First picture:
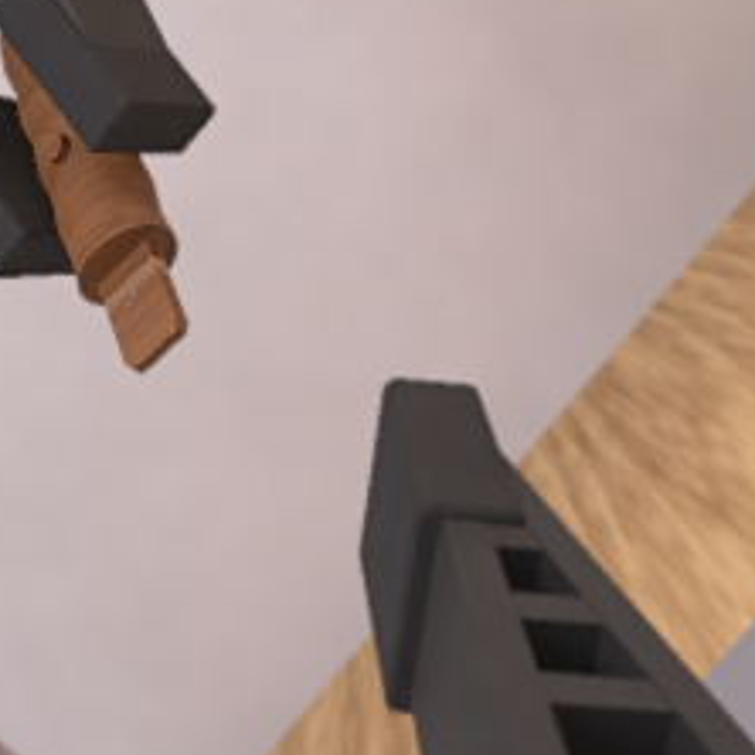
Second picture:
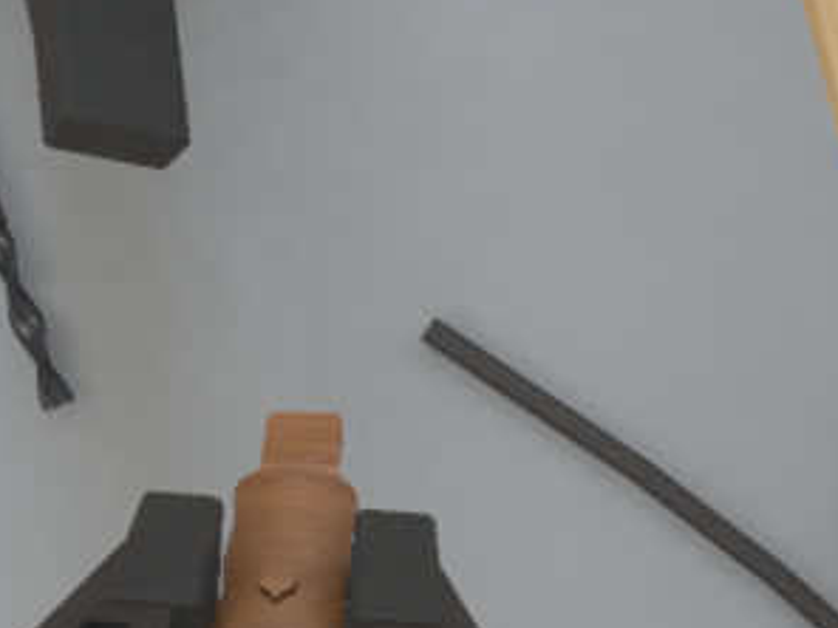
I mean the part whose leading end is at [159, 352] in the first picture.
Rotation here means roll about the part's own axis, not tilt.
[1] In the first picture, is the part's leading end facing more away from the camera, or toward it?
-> Toward
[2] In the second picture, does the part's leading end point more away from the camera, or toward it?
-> Away
